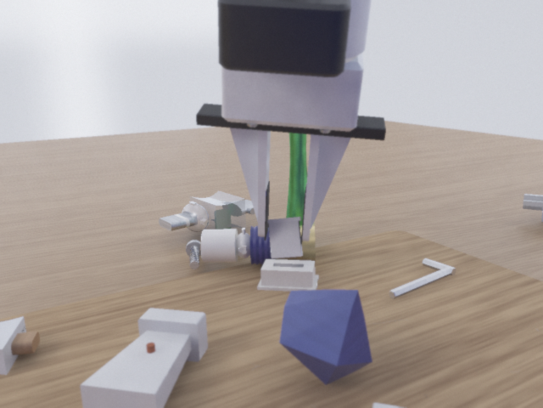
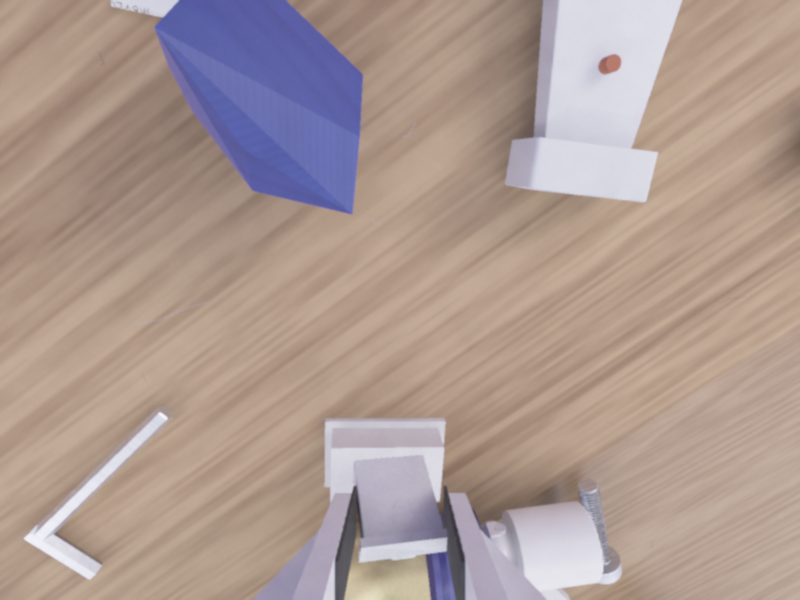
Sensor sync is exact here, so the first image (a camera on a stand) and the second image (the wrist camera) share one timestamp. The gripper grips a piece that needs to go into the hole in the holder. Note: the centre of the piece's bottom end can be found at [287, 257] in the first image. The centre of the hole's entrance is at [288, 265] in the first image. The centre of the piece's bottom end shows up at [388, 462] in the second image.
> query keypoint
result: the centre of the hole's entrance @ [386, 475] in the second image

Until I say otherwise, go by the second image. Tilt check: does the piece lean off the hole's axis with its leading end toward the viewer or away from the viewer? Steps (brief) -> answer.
Leading end at [388, 462]
20 mm back along its center line: [404, 541]
If it were straight, that would be at [395, 522]
The difference has a component of 23.8 px away from the viewer
At about 4.03 px/mm, that's 23.8 / 4.03 = 5.9 mm
Its tail end leans asin(5.9 / 20) = 17° that way, so its leading end points toward the viewer
Answer: toward

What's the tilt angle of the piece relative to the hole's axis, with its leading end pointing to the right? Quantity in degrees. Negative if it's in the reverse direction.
-4

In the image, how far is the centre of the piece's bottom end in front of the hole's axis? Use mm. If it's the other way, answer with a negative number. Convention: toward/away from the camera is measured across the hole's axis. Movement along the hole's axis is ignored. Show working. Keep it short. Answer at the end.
The second image: leading end at [388, 462], hole at [386, 475]
The first image: leading end at [287, 257], hole at [288, 265]
Let g be the gap along the axis, d the offset away from the second image's camera, and s the offset to the right in the second image
s ≈ 0.7 mm
In the second image it looks -2.8 mm out along the axis: 0.59 g + 0.81 d = -2.8
In the first image it looks 4.3 mm out along the axis: 0.93 g + 0.37 d = 4.3
Solving: g = 8.4 mm, d = -9.6 mm
Answer: 9.6

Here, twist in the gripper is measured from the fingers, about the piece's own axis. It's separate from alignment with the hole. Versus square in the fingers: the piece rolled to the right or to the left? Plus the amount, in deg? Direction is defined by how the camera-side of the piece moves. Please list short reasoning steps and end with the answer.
Across its leading end, its midline runs from [352, 466] to [422, 459]
Square in the fingers, that would run from [352, 468] to [422, 457]
So it's rolled about 6° to the right
Answer: 6° right

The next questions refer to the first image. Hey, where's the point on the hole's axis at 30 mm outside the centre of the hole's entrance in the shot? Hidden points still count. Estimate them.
[287, 215]

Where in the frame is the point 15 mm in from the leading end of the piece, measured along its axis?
[284, 230]

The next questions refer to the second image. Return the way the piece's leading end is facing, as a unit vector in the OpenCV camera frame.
[-0.18, -0.54, 0.82]

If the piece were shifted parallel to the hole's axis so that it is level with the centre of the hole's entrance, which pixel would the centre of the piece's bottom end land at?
[385, 442]

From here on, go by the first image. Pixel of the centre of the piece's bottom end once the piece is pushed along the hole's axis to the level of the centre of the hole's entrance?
[287, 271]

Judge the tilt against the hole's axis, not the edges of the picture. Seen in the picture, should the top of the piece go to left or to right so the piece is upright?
right

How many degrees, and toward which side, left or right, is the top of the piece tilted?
4 degrees, left
